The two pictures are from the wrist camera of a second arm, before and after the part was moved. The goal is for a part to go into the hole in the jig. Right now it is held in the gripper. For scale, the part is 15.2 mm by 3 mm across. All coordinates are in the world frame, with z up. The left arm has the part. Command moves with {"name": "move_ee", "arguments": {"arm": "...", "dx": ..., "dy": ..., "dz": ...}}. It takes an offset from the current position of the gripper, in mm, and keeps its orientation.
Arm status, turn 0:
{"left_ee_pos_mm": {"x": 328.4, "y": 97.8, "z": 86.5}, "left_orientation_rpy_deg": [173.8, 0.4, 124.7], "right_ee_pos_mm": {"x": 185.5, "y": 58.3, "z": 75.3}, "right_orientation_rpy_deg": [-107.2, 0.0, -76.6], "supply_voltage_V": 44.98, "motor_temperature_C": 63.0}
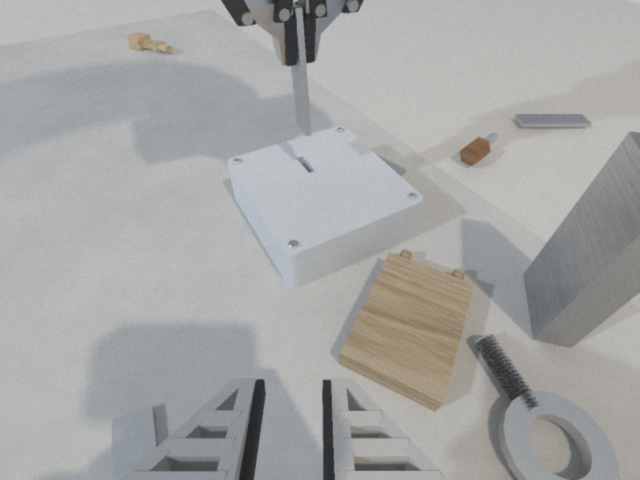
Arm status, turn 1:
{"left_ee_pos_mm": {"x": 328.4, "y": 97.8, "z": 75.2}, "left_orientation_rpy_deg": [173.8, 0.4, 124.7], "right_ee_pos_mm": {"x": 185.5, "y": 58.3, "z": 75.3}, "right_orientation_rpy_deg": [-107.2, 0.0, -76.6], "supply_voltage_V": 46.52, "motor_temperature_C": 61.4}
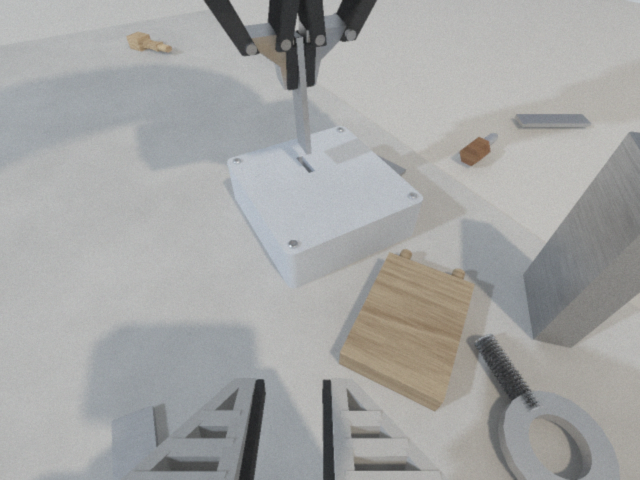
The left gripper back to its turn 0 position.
{"name": "move_ee", "arguments": {"arm": "left", "dx": 0.0, "dy": 0.0, "dz": 11.3}}
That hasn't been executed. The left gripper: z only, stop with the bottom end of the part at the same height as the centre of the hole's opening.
{"name": "move_ee", "arguments": {"arm": "left", "dx": 0.0, "dy": 0.0, "dz": -12.1}}
